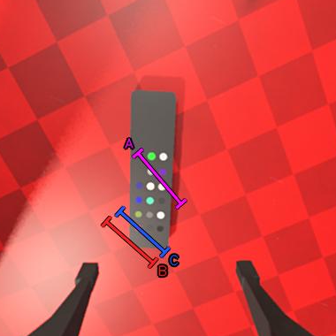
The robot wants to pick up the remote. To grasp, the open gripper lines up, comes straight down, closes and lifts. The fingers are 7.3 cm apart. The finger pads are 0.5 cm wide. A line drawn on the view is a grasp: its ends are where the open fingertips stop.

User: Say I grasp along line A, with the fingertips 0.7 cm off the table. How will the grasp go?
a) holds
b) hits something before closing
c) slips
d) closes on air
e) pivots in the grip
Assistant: b
